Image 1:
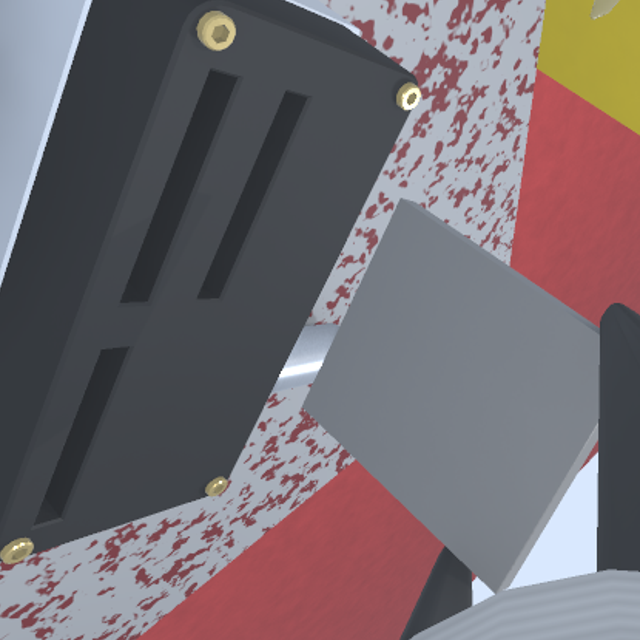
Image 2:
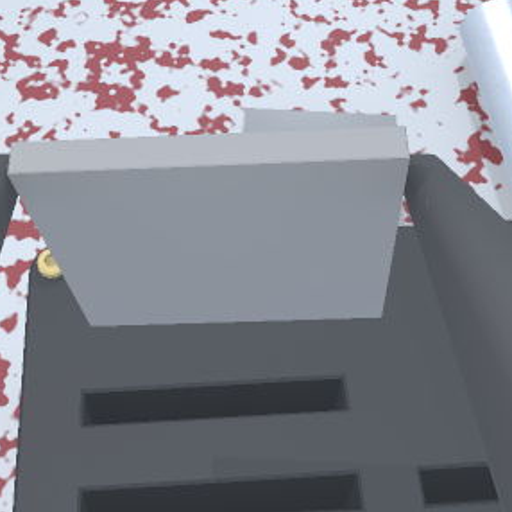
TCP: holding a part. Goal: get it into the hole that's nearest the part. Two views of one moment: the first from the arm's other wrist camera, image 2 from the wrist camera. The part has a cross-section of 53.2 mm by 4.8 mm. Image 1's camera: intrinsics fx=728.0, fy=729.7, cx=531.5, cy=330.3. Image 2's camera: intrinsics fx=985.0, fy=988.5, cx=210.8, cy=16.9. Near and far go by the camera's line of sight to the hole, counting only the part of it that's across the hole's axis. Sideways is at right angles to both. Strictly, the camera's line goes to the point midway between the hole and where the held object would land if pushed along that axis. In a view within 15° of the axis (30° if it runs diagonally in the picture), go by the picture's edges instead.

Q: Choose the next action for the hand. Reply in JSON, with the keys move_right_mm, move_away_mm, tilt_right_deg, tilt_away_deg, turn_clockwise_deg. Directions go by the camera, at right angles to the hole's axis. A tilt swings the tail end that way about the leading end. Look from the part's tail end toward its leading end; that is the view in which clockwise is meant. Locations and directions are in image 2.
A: {"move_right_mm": -3.5, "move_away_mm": -3.6, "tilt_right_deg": 4, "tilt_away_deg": 6, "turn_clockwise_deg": -3}
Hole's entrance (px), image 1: [251, 203]
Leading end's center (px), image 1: [356, 306]
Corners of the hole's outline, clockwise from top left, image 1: [287, 92], [309, 98], [220, 299], [197, 301]
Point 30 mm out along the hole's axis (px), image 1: [335, 277]
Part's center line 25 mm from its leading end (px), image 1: [432, 369]
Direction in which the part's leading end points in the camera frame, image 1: [-0.73, -0.53, 0.43]
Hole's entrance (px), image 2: [214, 400]
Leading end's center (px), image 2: [234, 309]
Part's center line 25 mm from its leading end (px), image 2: [225, 257]
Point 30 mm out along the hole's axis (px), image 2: [215, 341]
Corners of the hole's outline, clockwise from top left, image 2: [83, 392], [343, 377], [347, 408], [82, 424]
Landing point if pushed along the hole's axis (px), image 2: [231, 383]
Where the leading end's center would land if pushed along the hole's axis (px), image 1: [256, 218]
